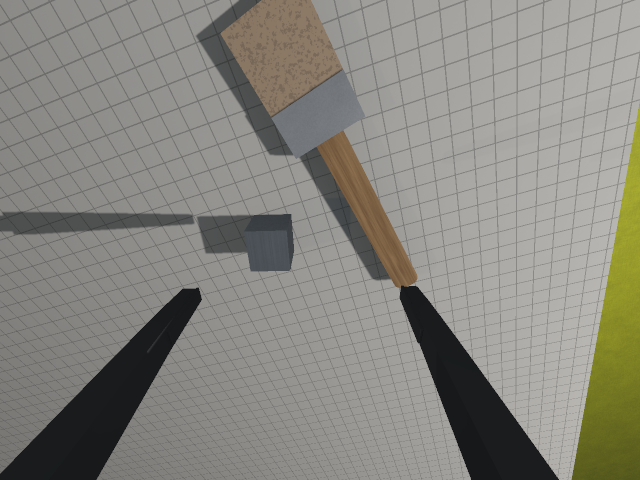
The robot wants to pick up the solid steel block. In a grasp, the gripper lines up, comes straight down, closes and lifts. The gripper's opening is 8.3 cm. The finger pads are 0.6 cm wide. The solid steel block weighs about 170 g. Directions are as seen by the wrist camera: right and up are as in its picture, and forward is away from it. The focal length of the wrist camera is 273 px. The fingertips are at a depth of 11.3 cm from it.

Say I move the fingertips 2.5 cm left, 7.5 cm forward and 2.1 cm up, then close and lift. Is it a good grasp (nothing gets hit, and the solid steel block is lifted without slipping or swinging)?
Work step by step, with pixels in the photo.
Open fingertips: (211, 242) and (331, 240)
Their height above the table: 1.2 cm
Way in: clear.
The fingers overlap it by 1.6 cm from their tips.
Width at the pads: 2.5 cm
Once gripped, the pads press on it head-on.
Weight: about 170 g
Center of mass: (271, 241), 0.1 cm horizontally from the middle of where it's gripped
The pads can hold that.
Answer: Yes.
